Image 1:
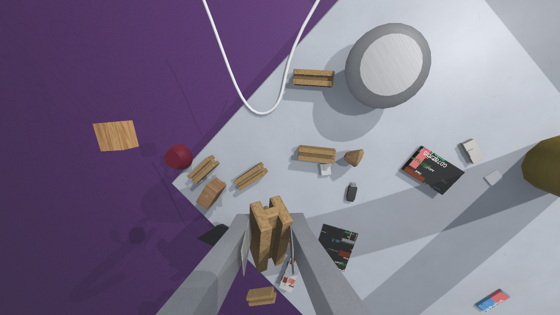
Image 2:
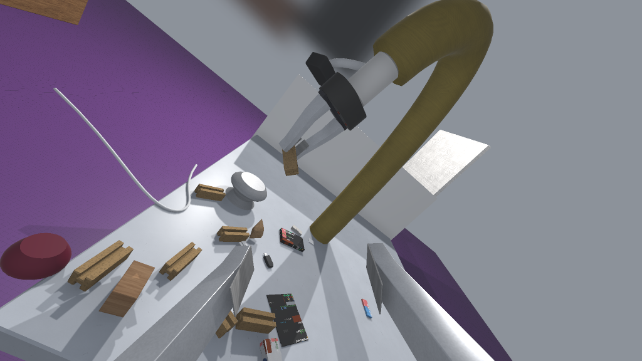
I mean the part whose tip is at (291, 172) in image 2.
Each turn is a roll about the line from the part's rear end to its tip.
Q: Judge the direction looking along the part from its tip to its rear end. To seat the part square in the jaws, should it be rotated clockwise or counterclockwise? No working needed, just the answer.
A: counterclockwise
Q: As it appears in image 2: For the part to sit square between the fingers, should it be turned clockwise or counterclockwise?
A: counterclockwise
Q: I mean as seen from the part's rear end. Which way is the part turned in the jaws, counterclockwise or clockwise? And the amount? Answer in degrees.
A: 23.4° counterclockwise
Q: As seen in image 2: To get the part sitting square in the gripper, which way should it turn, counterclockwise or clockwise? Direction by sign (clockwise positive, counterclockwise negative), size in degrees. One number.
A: -23.4
